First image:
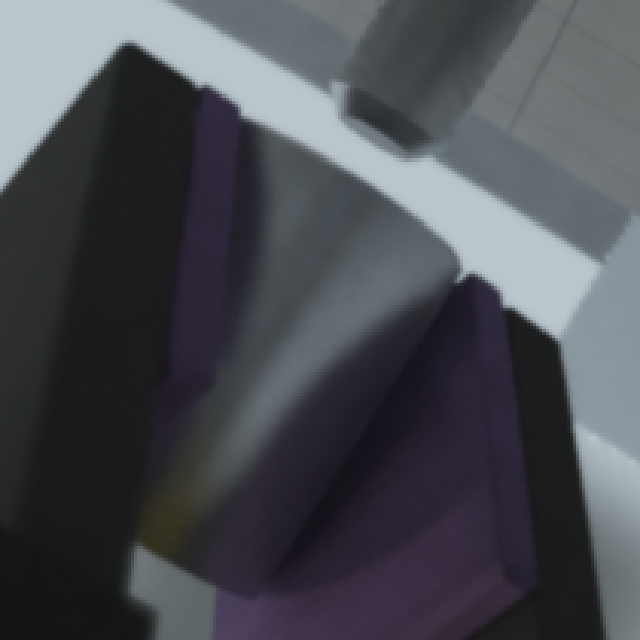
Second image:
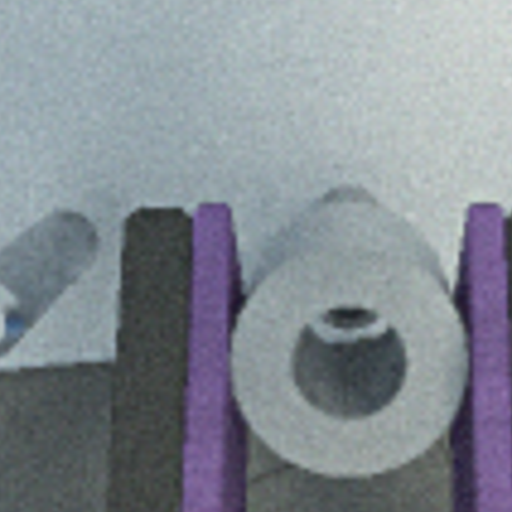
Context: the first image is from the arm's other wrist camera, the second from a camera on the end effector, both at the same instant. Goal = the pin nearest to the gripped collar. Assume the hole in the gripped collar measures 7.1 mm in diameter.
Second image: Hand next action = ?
It's lined up and straight, so push it straight on.
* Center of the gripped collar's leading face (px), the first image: [341, 189]
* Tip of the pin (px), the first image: [374, 137]
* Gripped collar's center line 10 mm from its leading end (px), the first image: [235, 359]
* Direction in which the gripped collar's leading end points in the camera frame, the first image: [0.53, -0.84, -0.07]
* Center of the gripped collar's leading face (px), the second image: [349, 299]
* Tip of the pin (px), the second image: [349, 290]
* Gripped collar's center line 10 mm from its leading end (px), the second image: [349, 329]
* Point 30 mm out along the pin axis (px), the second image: [349, 393]
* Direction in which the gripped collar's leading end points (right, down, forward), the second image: [0.00, -0.22, 0.98]
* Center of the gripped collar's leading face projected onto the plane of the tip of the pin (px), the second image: [349, 291]
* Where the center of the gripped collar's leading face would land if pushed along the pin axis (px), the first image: [374, 137]
